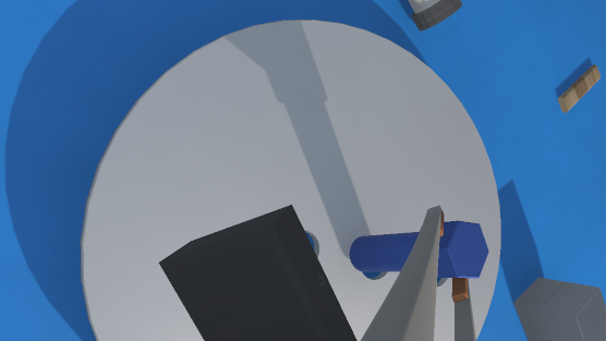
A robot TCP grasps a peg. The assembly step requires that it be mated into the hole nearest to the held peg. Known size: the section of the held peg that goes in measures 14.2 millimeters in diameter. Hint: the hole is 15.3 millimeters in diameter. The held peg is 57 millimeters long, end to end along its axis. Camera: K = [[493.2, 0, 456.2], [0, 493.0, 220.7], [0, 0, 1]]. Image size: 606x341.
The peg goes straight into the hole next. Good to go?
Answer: Not yet. Swing the peg's back end 7° down in the image and 5° towards the camera, pivoting on its tip. Move the peg 1.9 mm down in the image and 7.8 mm away from the camera. Then push it straight in.
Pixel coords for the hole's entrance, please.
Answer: [376, 261]
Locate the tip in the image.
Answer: [362, 253]
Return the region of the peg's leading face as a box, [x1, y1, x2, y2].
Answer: [350, 239, 373, 268]
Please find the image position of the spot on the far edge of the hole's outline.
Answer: [391, 264]
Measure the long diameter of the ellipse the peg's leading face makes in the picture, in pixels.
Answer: 29 px
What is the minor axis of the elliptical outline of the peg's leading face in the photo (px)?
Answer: 23 px
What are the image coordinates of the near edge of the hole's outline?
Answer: [360, 258]
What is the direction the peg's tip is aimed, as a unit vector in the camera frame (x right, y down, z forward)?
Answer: [-0.74, 0.07, 0.67]
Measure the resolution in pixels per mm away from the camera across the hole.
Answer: 2.1
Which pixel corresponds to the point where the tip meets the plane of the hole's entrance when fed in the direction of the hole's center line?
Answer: [361, 253]
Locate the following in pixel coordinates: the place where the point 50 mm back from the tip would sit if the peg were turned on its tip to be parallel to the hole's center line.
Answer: [443, 268]
